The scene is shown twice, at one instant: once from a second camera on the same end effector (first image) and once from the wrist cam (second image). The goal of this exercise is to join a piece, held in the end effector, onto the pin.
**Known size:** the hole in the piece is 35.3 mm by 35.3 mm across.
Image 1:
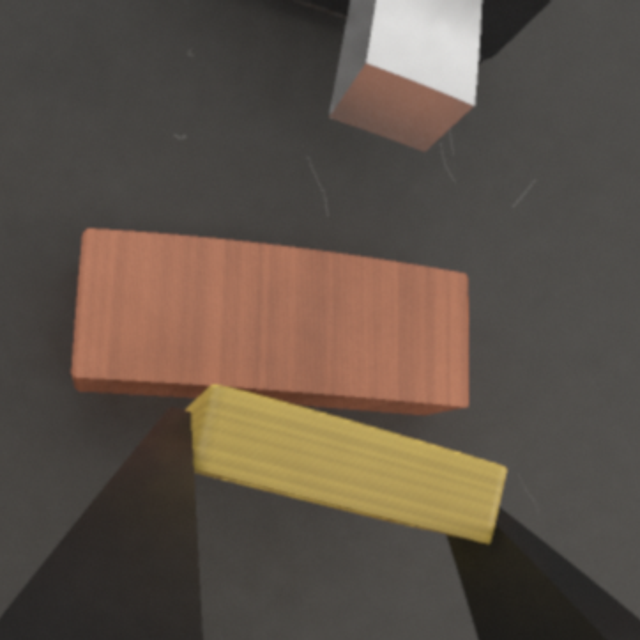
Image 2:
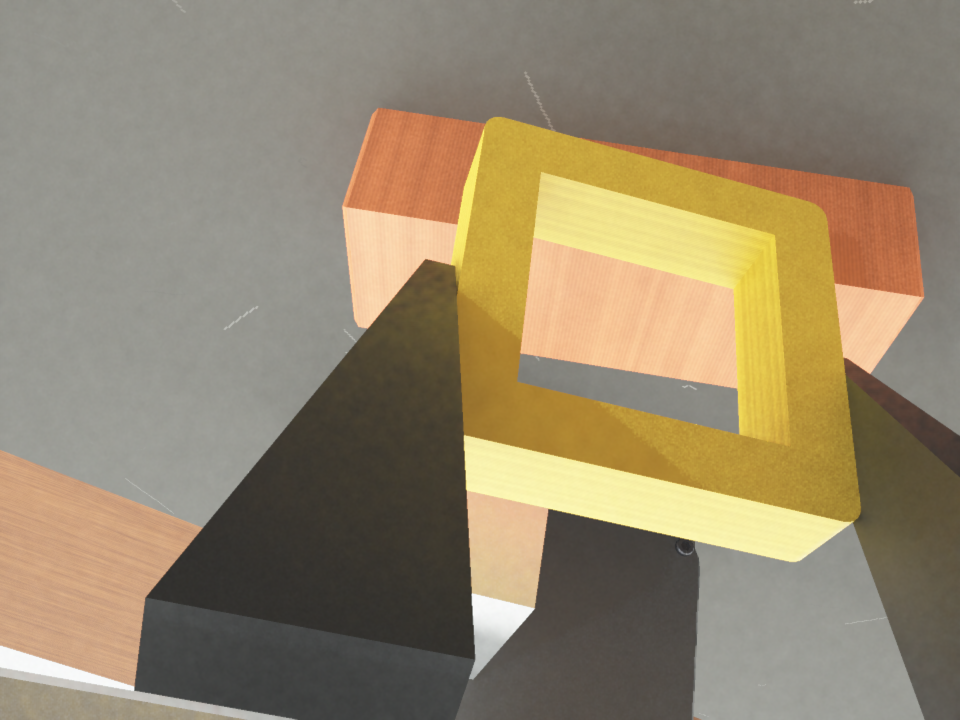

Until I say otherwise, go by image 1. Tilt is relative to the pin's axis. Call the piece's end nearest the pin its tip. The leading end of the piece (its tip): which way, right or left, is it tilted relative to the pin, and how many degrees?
Right, 2°
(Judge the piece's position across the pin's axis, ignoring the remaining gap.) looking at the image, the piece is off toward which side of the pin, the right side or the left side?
the left side
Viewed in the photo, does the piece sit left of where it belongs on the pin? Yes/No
Yes
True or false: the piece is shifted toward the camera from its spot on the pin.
True
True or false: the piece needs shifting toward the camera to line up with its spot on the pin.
False
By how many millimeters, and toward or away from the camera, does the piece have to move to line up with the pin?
2.2 mm away from the camera.
